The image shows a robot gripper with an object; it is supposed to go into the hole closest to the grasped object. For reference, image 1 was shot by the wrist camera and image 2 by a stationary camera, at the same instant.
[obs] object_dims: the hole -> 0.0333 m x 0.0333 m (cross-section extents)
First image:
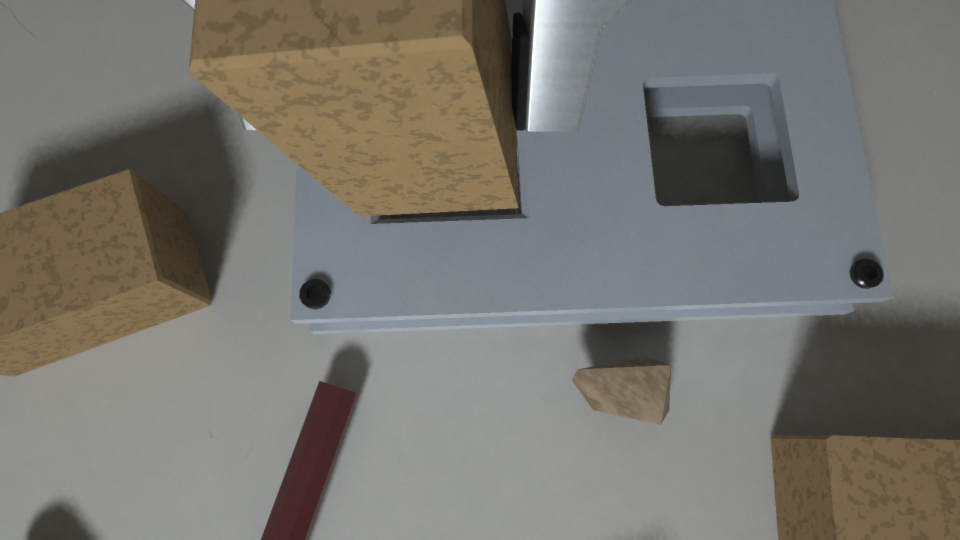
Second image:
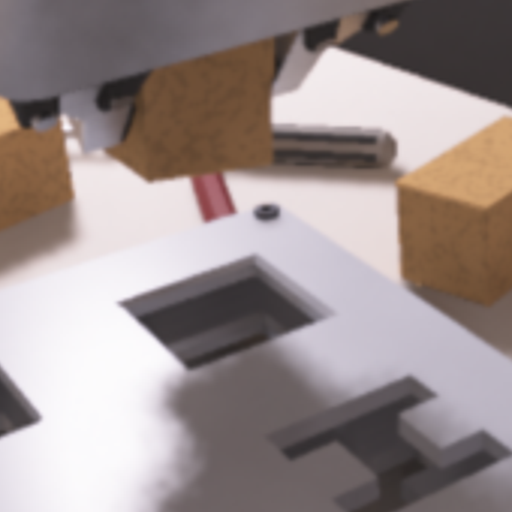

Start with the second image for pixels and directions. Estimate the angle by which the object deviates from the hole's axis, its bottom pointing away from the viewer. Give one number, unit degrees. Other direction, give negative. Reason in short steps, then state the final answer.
If it were straight, the object would be seen about 67° from end-on
It's seen about 73° from end-on
Its top leans 73 - 67 = 6° away from the viewer, so its bottom points toward the viewer
Answer: -6
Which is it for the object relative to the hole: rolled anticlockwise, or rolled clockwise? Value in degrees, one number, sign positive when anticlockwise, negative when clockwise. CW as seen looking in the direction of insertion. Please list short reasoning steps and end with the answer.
Across its bottom, its midline runs from [122, 165] to [238, 149]
Matched to the hole, that would run from [123, 165] to [237, 148]
So it's rolled about 2° clockwise
Answer: -2
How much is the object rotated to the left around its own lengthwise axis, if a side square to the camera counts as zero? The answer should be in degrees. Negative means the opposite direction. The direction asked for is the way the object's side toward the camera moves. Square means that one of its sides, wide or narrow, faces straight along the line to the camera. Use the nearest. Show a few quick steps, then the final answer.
Across its bottom, its midline runs from [122, 165] to [238, 149]
Square to the camera, that would run from [117, 157] to [245, 156]
So it's rolled about 24° to the right
Answer: -24
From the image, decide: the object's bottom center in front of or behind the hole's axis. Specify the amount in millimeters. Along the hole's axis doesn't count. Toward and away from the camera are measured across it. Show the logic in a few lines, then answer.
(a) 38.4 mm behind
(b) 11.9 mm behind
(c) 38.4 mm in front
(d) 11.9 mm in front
The second image: bottom at [182, 157], hole at [224, 308]
The first image: bottom at [438, 137], hole at [448, 147]
Let g be the gap along the axis, d the offset away from the second image's camera, and s the offset to the right in the second image
s ≈ -5.0 mm
In the second image it looks 33.5 mm out along the axis: 0.87 g + 0.5 d = 33.5
In the first image it looks 2.0 mm out along the axis: 0.43 g - 0.79 d + 0.44 s = 2.0
Solving: g = 31.7 mm, d = 11.9 mm
Answer: b
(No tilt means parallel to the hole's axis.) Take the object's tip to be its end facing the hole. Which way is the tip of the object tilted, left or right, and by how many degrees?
Left, 6 degrees
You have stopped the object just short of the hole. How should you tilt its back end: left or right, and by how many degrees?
Left, 6°
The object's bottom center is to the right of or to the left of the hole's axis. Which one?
Left
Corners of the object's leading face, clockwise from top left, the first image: [368, 75], [510, 64], [514, 205], [365, 213]
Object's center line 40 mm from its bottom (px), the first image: [371, 8]
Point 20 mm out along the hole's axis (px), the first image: [442, 105]
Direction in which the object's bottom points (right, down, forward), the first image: [0.14, 0.20, 0.97]
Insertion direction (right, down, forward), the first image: [0.01, 0.25, 0.97]
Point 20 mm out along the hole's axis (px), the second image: [214, 227]
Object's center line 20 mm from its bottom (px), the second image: [180, 66]
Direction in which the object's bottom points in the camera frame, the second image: [-0.05, 0.93, 0.35]
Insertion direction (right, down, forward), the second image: [0.04, 0.89, 0.46]
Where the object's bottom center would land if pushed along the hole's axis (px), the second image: [198, 285]
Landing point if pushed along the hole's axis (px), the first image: [448, 199]
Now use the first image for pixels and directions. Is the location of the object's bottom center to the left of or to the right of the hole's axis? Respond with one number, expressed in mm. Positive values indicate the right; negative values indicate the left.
-1.7
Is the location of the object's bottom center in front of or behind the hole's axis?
In front
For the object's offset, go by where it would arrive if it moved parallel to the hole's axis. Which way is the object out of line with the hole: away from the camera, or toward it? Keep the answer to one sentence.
It is out of line toward the camera.
